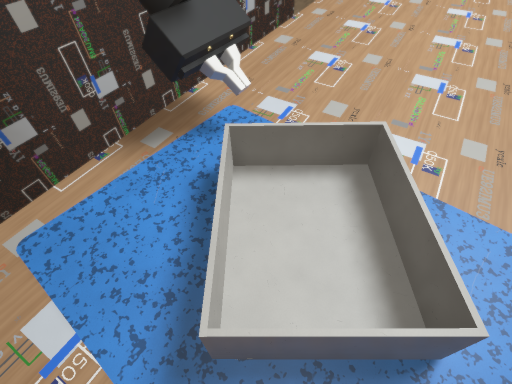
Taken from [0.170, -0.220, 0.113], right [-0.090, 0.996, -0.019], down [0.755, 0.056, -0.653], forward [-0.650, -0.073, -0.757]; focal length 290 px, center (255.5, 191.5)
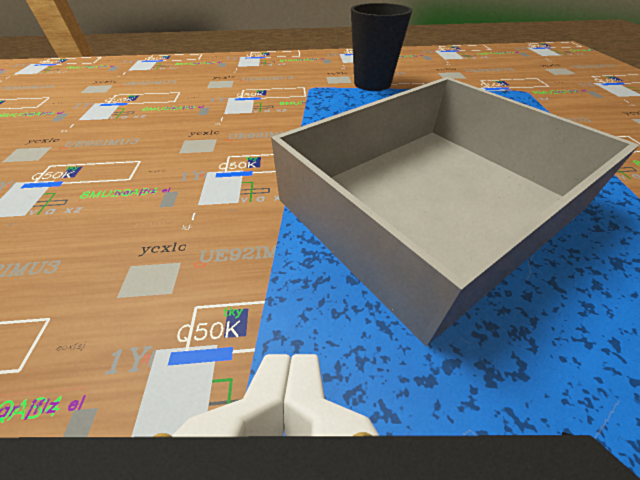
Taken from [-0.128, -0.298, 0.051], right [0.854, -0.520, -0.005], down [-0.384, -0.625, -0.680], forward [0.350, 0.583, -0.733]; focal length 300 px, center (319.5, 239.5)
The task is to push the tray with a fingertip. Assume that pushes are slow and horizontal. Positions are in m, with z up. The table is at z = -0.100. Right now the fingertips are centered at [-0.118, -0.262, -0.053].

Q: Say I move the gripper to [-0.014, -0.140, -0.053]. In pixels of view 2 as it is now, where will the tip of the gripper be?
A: [341, 136]

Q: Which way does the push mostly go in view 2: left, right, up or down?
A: up

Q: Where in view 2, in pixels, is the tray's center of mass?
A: [435, 185]

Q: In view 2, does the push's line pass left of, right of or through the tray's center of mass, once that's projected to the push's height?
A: Left of it

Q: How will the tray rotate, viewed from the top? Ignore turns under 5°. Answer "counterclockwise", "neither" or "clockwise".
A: clockwise
